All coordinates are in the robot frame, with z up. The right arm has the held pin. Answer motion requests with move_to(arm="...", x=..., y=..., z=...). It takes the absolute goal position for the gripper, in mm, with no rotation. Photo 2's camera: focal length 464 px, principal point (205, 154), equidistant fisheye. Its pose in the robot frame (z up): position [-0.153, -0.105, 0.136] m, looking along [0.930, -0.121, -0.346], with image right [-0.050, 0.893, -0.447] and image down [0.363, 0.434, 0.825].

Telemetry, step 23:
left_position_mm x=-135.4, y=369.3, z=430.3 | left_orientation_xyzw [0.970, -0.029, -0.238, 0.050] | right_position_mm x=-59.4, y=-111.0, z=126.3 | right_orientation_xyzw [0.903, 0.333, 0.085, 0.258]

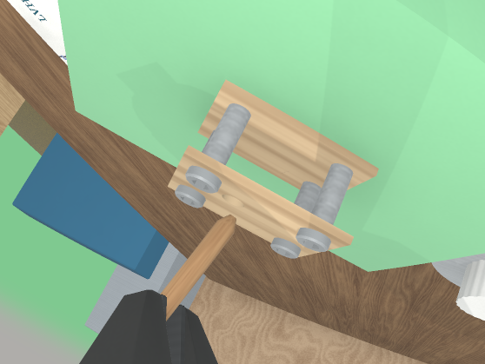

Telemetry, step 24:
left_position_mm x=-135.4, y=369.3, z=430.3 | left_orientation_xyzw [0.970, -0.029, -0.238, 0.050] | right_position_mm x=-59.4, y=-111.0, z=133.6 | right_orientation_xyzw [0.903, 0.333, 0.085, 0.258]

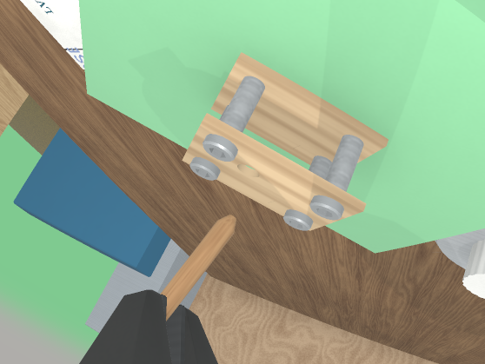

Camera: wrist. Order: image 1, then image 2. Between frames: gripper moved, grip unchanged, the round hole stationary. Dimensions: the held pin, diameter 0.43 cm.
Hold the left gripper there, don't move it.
move_to(arm="left", x=-135.4, y=369.3, z=430.3)
